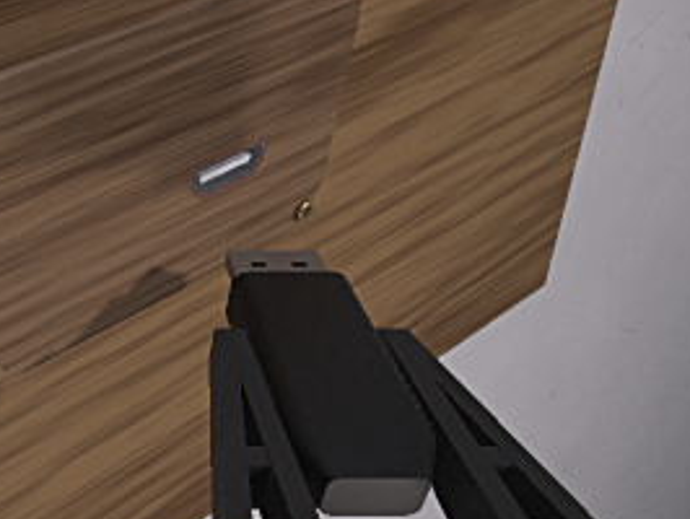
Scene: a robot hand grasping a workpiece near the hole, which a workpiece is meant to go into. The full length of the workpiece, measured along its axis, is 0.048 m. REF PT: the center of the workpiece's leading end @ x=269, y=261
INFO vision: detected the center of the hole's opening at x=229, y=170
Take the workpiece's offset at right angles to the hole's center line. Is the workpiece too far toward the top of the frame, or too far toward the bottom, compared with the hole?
Too far toward the bottom
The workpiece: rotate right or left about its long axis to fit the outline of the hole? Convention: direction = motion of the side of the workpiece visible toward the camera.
Left
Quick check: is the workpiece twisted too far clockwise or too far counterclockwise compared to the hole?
clockwise
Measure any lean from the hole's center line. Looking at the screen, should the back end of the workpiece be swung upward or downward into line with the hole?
upward
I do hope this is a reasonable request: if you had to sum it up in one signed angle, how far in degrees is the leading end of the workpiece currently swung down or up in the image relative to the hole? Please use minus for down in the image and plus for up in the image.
+18°
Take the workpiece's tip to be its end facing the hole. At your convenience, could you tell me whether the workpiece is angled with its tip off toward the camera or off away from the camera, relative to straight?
Away
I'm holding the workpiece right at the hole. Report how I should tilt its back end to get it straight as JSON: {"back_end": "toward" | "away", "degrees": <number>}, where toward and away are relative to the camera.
{"back_end": "away", "degrees": 29}
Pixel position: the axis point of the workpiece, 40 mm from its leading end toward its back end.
x=352, y=446
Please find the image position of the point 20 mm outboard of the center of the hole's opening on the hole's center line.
x=324, y=227
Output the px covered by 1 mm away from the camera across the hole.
3.4
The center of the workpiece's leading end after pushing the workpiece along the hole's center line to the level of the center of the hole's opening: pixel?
x=199, y=215
